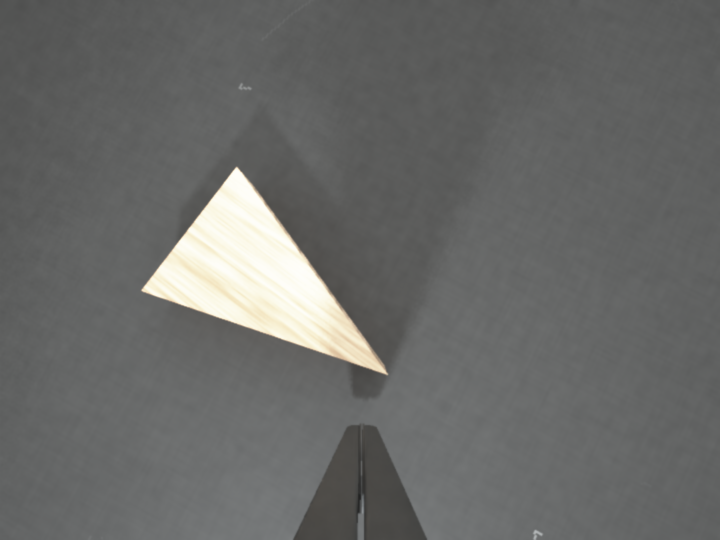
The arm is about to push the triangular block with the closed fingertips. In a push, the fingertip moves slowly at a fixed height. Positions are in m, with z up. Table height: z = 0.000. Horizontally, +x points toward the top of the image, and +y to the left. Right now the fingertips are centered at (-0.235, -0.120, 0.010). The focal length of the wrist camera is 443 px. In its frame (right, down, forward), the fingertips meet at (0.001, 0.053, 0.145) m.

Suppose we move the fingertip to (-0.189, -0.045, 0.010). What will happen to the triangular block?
It slides along with almost no turn.
